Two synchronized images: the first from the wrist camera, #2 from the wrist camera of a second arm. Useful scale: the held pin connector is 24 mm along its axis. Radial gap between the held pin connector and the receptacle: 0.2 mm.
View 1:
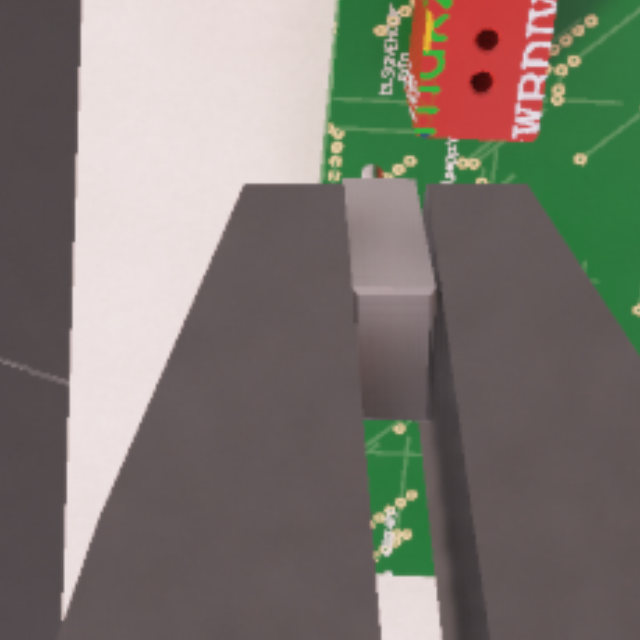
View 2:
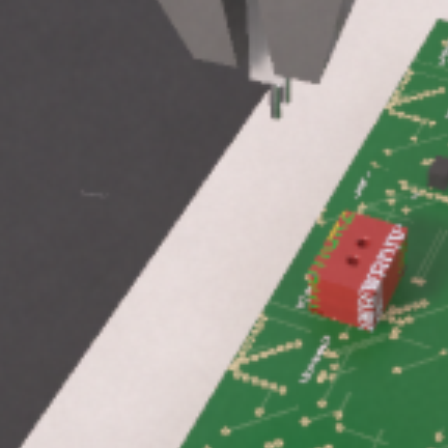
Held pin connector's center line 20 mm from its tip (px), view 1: [388, 329]
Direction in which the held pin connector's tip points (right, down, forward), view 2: [0.01, 0.82, 0.57]

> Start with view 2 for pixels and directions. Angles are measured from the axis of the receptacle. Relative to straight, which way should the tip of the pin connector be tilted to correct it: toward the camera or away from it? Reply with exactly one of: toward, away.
away

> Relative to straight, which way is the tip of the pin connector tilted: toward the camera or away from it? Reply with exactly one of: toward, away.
toward
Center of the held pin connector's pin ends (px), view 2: [280, 109]
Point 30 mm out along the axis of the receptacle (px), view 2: [357, 83]
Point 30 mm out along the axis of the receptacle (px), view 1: [548, 254]

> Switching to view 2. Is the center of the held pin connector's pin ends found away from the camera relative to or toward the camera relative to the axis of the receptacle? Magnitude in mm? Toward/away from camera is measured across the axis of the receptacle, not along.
Away, 3.9 mm

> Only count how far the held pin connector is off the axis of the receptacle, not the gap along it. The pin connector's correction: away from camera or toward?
Toward the camera.
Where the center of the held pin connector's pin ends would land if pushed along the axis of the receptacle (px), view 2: [286, 232]
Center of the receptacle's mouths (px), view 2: [358, 251]
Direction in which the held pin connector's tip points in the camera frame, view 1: [0.02, -0.34, 0.94]

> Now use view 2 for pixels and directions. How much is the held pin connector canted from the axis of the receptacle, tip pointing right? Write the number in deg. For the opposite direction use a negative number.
0

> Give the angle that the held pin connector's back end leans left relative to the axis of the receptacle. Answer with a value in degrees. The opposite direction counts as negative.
0
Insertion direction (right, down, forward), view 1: [-0.01, -0.43, 0.90]
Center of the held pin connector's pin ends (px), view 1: [371, 199]
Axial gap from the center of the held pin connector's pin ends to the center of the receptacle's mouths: 22.7 mm
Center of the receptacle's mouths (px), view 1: [485, 62]
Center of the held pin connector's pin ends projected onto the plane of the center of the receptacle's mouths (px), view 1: [347, 61]

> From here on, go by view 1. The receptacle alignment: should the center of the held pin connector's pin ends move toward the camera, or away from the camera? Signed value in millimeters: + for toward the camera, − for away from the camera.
-2.9
